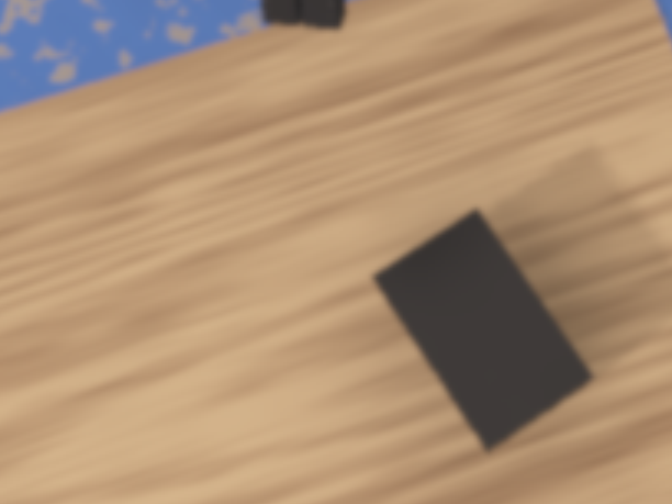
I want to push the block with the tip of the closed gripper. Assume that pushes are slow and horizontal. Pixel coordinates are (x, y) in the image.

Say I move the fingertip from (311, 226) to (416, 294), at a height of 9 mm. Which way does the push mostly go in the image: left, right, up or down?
right

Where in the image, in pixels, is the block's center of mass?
(482, 333)

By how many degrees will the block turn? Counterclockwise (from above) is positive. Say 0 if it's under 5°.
0
